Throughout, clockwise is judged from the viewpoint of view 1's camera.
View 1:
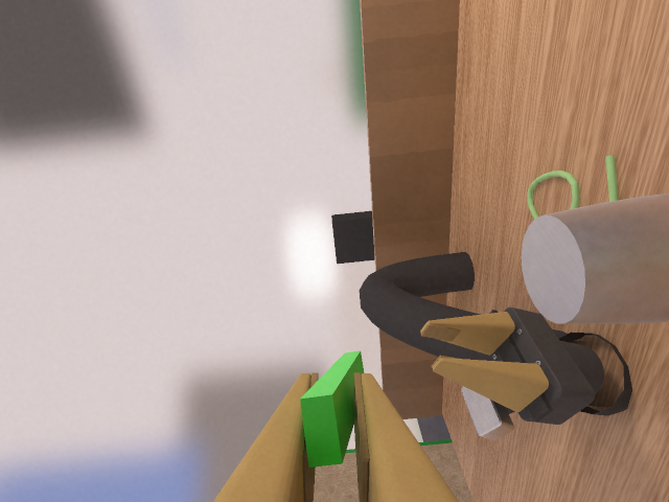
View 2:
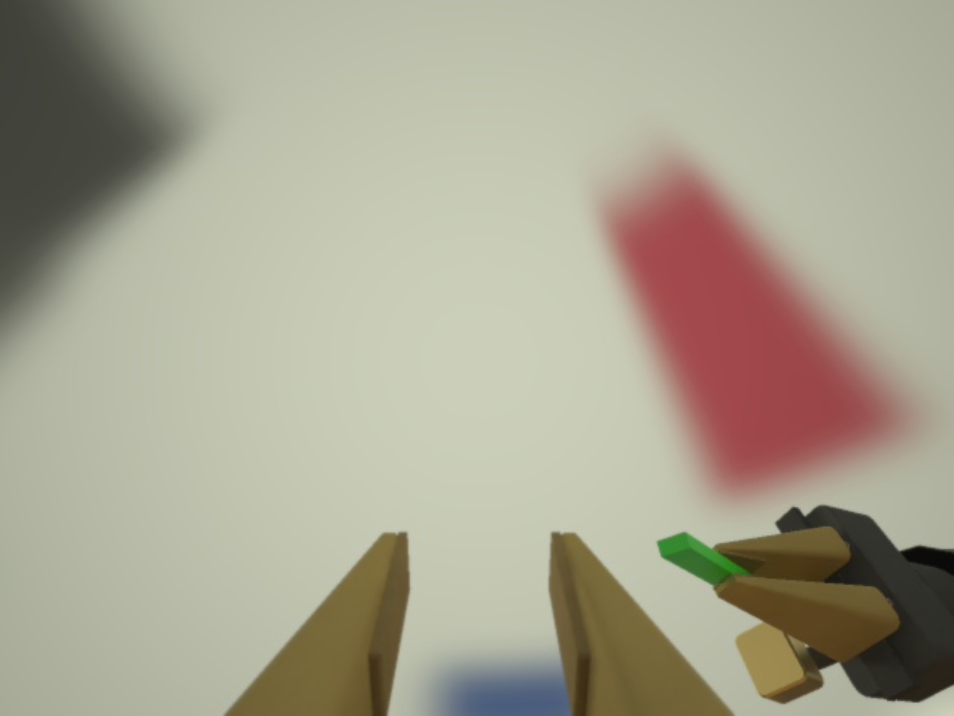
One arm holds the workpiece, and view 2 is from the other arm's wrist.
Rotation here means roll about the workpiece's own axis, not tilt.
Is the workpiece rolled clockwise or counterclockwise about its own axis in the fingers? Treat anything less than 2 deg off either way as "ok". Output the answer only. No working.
Counterclockwise

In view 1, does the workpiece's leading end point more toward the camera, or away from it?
Away

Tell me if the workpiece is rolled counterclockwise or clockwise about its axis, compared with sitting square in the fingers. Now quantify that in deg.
9 deg counterclockwise
